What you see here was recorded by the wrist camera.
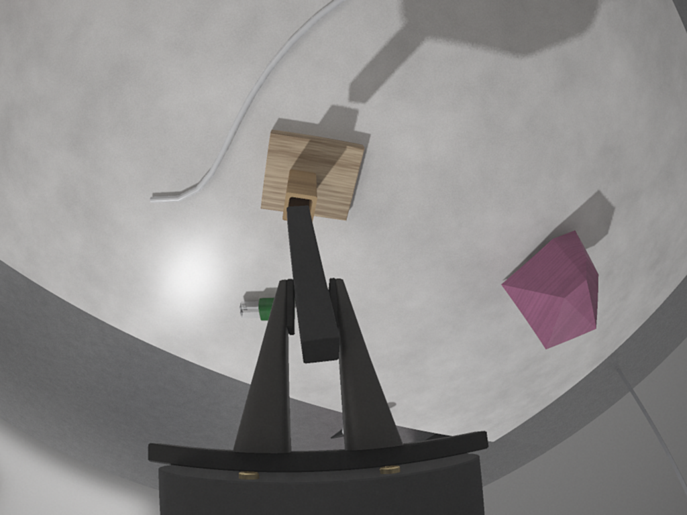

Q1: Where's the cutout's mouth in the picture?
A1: (299, 208)
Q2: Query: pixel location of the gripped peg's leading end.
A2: (298, 215)
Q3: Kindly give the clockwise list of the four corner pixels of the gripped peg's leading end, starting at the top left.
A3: (286, 206), (309, 205), (309, 225), (287, 226)
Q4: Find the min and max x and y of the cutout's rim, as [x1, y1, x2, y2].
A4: [286, 196, 313, 220]
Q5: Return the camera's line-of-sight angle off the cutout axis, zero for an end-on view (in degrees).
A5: 26°
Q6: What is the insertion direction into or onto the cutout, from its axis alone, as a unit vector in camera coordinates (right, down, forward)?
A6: [-0.09, -0.56, 0.82]
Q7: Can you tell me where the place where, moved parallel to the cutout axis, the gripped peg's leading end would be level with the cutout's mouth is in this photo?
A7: (298, 203)
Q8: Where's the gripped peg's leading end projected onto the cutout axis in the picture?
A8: (298, 221)
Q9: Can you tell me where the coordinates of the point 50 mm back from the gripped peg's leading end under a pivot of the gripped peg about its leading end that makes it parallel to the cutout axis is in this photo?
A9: (294, 283)
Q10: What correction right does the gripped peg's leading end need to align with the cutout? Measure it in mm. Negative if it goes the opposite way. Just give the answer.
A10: 0.5
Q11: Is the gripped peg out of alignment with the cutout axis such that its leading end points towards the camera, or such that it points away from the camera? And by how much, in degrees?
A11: 0°
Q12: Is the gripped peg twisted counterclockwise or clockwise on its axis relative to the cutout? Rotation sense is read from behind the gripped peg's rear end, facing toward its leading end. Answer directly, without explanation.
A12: Counterclockwise
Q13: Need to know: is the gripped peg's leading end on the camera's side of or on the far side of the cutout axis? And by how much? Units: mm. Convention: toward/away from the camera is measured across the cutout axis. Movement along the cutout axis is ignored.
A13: Camera's side, 3.1 mm
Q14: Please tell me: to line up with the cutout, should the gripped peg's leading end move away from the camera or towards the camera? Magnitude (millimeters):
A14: Away, 3.1 mm
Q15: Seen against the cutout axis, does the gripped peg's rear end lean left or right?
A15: Right
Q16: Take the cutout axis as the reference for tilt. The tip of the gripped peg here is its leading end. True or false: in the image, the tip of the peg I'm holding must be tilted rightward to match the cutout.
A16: True
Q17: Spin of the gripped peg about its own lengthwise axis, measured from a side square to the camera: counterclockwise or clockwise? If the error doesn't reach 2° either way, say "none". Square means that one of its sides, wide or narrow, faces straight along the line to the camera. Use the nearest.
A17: Clockwise
